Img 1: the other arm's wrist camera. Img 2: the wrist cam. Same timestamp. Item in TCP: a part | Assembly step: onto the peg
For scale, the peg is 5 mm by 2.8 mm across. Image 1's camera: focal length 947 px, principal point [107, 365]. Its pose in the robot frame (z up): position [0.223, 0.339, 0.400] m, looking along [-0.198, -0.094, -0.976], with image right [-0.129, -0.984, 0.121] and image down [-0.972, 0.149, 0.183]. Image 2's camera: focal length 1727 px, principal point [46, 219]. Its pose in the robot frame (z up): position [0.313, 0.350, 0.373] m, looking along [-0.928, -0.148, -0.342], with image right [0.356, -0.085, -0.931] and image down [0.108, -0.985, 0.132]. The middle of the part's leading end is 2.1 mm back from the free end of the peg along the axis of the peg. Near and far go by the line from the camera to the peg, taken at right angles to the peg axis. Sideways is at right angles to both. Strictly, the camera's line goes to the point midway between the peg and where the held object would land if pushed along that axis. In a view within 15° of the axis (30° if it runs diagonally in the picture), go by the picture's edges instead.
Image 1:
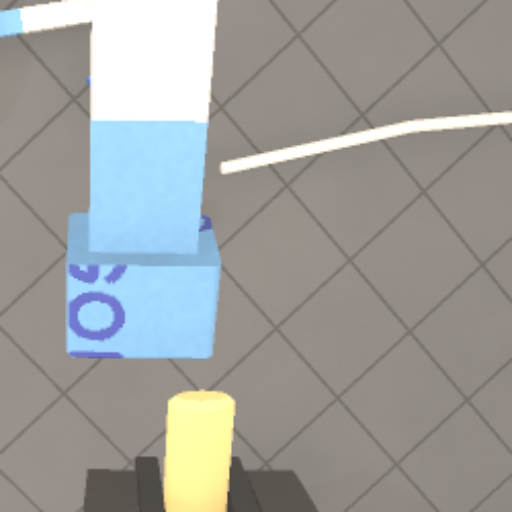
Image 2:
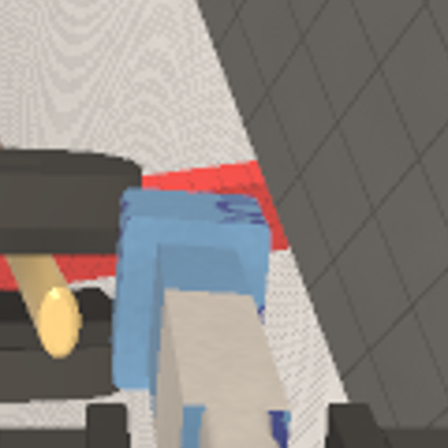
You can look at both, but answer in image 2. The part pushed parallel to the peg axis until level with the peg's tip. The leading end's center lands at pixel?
[177, 263]
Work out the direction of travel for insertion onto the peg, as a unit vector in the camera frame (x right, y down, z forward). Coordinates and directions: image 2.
[-0.14, -0.25, 0.96]
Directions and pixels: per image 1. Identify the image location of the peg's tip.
[201, 395]
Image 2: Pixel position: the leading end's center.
[183, 272]
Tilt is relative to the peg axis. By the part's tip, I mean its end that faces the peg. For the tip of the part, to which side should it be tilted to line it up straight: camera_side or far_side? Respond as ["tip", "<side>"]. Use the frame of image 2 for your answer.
["tip", "camera_side"]
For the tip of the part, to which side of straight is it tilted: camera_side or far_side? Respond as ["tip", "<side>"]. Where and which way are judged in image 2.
["tip", "far_side"]
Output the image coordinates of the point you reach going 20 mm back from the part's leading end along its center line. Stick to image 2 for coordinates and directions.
[204, 371]
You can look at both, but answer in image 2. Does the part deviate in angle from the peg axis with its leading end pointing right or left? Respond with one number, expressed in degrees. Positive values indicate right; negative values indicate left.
8
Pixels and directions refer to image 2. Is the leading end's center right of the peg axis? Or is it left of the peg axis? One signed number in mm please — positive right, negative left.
8.9
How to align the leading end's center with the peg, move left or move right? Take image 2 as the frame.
left
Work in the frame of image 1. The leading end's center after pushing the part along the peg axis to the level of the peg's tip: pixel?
[136, 353]
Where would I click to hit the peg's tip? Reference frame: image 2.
[60, 324]
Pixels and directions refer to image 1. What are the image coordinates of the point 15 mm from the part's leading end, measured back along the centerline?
[145, 150]
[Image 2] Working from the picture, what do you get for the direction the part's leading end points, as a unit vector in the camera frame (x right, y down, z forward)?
[0.02, -0.24, 0.97]
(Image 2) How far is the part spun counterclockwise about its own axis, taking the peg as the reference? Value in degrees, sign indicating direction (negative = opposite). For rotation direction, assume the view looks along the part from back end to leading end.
-4
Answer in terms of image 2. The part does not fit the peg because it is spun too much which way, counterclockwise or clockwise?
clockwise
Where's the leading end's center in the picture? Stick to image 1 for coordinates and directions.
[137, 330]
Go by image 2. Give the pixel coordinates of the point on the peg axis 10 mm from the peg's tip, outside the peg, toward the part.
[84, 374]
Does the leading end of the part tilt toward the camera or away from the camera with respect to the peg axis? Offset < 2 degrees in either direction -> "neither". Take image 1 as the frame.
away
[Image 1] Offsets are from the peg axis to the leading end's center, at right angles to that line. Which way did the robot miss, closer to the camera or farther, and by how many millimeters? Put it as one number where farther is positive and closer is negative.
+7.3 mm
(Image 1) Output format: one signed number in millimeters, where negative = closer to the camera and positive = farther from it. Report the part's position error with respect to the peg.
7.3
